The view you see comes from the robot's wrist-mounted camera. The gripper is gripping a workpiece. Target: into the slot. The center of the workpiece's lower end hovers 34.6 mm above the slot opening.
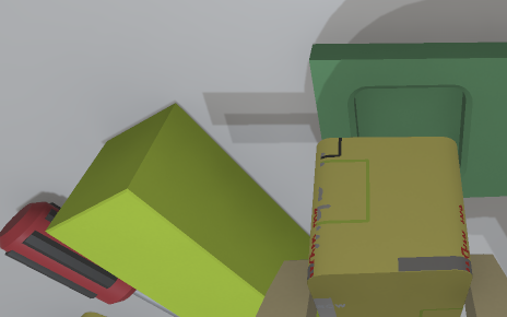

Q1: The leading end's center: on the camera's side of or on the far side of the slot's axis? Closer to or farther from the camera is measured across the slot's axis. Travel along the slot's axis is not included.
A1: camera's side

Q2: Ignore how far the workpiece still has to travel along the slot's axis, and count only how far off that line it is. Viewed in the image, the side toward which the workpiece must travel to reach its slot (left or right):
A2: Right

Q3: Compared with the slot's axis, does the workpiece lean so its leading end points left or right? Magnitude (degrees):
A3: 1° right

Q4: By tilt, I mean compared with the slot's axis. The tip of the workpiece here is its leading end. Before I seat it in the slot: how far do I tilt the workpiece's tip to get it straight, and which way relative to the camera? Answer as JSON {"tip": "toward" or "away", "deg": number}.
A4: {"tip": "away", "deg": 15}

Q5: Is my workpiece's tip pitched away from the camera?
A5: No.
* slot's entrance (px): (411, 139)
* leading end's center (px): (388, 179)
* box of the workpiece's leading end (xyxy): [313, 136, 458, 215]
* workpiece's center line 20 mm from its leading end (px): (390, 241)
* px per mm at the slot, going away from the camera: 2.4
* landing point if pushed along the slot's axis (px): (386, 114)
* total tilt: 15°
